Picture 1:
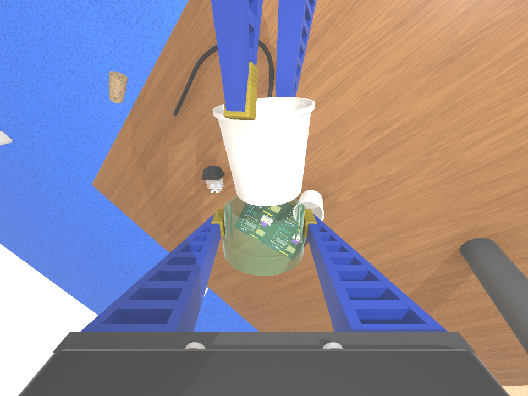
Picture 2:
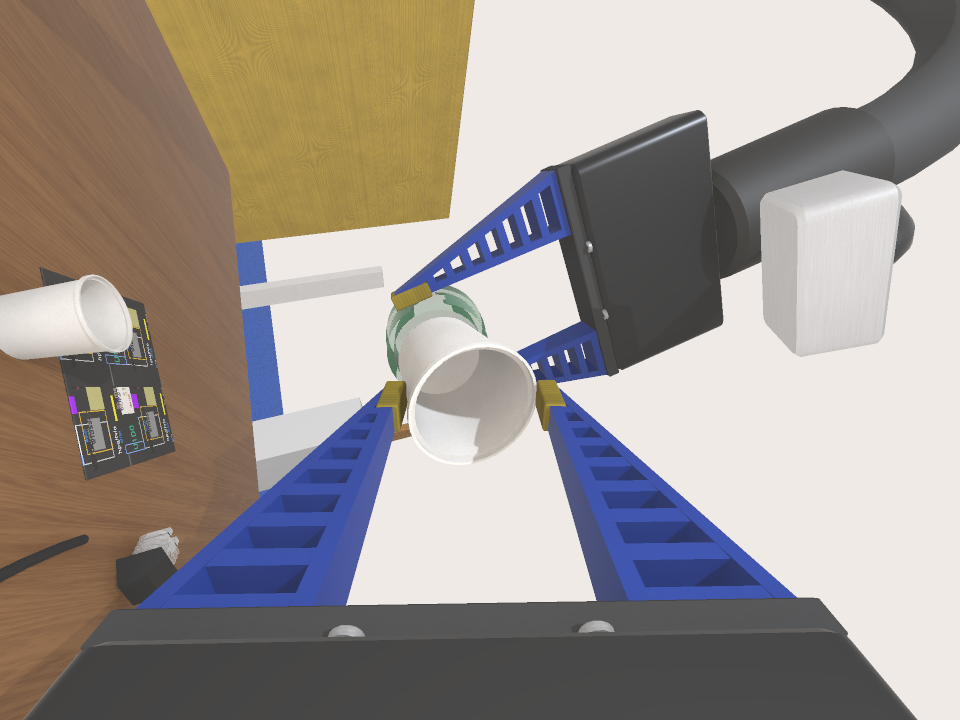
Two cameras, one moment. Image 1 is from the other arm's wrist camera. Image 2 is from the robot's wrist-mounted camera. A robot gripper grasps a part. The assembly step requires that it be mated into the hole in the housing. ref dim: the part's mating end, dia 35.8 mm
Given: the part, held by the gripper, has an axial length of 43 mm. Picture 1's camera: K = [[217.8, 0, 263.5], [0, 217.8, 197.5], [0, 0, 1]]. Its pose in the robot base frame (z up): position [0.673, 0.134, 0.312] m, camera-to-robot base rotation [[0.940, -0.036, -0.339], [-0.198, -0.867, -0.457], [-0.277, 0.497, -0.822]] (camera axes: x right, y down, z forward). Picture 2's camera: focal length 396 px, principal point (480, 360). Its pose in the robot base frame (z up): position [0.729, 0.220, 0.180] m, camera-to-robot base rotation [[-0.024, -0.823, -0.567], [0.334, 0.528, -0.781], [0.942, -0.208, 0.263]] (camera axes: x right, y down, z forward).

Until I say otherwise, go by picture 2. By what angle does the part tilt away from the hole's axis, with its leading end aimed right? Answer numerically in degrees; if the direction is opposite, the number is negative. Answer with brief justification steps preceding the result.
Leading end at (440, 357)
30 mm back along its center line: (463, 390)
If it were straight, that would be at (446, 391)
The difference has a component of 16.9 px right
At about 2.81 px/mm, that's 16.9 / 2.81 = 6.0 mm
Its rear end leans asin(6.0 / 30) = 12° that way, so its leading end points left
Final answer: -12
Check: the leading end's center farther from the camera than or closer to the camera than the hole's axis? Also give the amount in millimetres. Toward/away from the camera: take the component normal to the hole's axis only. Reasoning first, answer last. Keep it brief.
Picture 2: leading end at (440, 357), hole at (439, 352)
Picture 1: leading end at (268, 188), hole at (264, 205)
Let g be the gap along the axis, d the offset away from picture 2's camera, and s the offset to the right in picture 2
s ≈ 0.3 mm
In picture 2 it looks 2.1 mm out along the axis: 0.39 g + 0.92 d = 2.1
In picture 1 it looks 9.7 mm out along the axis: 0.92 g + 0.09 d - 0.38 s = 9.7
Solving: g = 10.9 mm, d = -2.3 mm
Final answer: 2.3 mm closer
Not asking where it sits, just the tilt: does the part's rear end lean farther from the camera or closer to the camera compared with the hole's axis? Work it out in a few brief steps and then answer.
Leading end at (440, 357)
30 mm back along its center line: (463, 390)
If it were straight, that would be at (446, 391)
The difference has a component of 2.6 px farther from the camera
At about 2.46 px/mm, that's 2.6 / 2.46 = 1.1 mm
Its rear end leans asin(1.1 / 30) = 2° that way, so its leading end points closer to the camera
Final answer: Farther
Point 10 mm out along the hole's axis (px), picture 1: (264, 189)
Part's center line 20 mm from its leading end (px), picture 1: (266, 153)
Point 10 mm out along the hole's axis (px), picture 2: (440, 361)
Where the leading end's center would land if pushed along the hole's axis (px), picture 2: (439, 347)
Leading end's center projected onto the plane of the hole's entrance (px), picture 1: (268, 206)
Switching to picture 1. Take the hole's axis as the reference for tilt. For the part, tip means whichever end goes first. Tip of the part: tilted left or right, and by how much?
Right by 5°
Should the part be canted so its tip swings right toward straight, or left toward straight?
Left
